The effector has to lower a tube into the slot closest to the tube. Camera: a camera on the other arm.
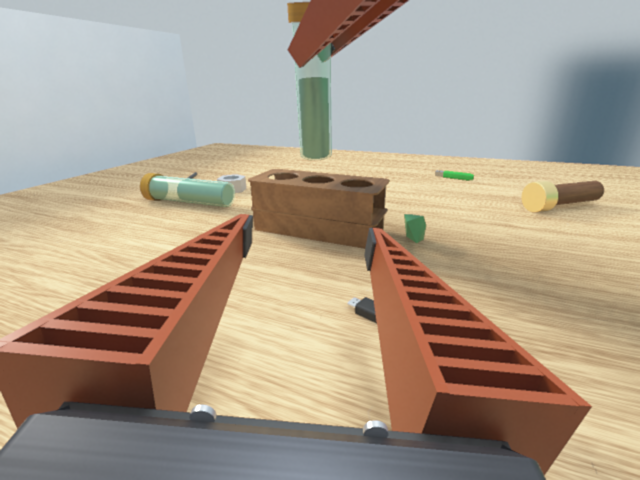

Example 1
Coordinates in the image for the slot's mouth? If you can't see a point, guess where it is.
[318, 179]

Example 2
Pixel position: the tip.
[316, 155]

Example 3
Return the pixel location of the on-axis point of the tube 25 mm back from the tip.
[315, 126]

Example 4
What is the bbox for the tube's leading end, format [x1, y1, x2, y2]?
[302, 151, 330, 160]

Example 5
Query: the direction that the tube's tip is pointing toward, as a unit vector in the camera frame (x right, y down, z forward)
[0.03, 0.84, 0.54]

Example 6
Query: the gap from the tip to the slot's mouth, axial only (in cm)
2.1

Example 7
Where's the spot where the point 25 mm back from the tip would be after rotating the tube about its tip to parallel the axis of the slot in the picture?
[315, 125]

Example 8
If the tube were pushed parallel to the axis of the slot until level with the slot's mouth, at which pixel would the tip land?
[316, 179]

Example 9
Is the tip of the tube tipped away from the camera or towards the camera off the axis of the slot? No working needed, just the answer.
Away

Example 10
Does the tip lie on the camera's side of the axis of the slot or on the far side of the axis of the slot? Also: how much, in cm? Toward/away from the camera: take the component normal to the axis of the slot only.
Unclear from this view: somewhere between 0.9 cm to the camera's side and 0.6 cm to the far side. A closer look or another angle would help.

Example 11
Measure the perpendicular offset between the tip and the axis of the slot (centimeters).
0.2
